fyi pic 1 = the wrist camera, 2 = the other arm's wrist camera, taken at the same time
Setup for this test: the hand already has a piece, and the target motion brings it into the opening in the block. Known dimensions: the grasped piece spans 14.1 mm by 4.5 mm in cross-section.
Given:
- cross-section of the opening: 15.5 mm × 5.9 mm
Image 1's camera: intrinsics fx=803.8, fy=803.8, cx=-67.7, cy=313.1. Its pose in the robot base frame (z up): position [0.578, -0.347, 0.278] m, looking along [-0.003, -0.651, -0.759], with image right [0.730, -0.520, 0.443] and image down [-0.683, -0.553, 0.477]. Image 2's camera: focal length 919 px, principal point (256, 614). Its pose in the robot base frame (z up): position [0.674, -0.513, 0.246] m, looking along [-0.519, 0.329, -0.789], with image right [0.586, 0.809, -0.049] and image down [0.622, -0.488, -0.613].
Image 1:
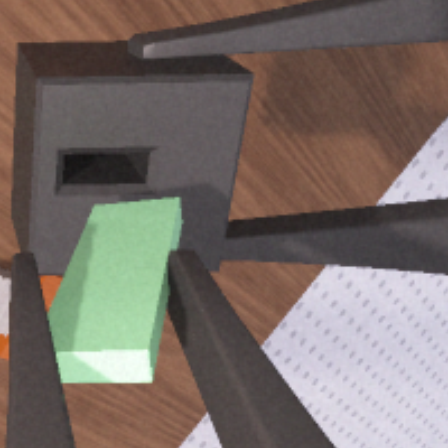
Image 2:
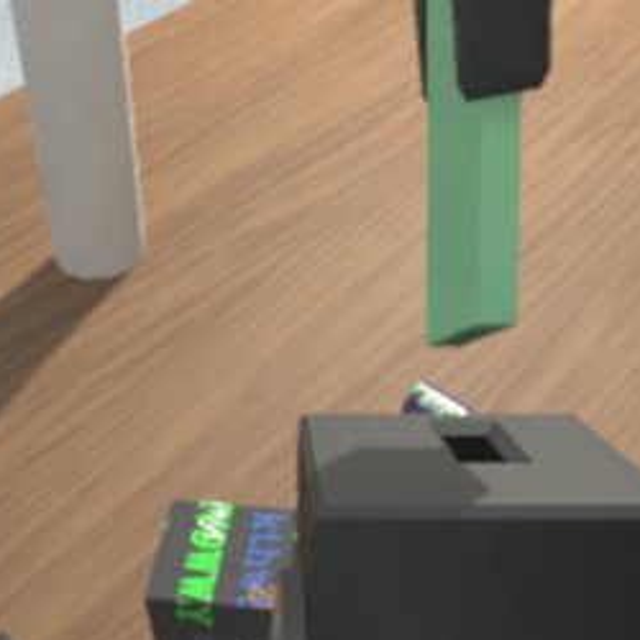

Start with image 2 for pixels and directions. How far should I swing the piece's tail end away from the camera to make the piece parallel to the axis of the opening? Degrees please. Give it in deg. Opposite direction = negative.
-19
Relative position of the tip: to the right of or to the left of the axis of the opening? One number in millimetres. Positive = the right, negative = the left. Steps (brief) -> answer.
Tip at (469, 337), opening at (476, 439)
Gap along the axis ≈ 12.7 mm
Pushed straight in, it lands at (458, 446)
Its miss has a component of 18.0 px to the left
Scale that way ≈ 8.42 px/mm
Offset = 18.0 / 8.42 = 2.1 mm
Answer: -2.1
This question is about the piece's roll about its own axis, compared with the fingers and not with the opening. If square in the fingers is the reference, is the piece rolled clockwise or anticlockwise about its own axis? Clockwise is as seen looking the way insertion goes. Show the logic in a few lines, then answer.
Across its tip, its midline runs from (451, 336) to (487, 337)
Square in the fingers, that would run from (449, 337) to (488, 336)
So it's rolled about 13° anticlockwise
Answer: Anticlockwise
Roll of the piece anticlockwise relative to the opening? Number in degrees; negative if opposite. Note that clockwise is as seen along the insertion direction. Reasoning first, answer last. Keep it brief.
Across its tip, its midline runs from (451, 336) to (487, 337)
Matched to the opening, that would run from (449, 337) to (488, 336)
So it's rolled about 13° anticlockwise
Answer: 13
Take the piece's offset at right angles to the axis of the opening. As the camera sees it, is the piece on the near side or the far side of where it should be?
the near side
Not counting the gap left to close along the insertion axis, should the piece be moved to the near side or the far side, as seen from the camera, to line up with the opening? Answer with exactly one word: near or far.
far
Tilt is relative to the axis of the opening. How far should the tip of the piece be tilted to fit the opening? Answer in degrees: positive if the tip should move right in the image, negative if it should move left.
-5°
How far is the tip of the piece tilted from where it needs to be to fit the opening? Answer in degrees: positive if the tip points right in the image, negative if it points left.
+5°
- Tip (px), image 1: (137, 213)
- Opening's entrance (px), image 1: (107, 171)
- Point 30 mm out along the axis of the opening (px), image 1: (149, 240)
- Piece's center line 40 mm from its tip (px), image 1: (101, 331)
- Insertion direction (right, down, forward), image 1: [-0.02, -0.49, 0.87]
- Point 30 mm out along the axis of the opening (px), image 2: (507, 168)
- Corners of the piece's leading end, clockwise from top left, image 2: (426, 347), (479, 324), (517, 325), (460, 348)
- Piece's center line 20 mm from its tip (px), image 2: (471, 152)
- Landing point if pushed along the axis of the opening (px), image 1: (121, 186)
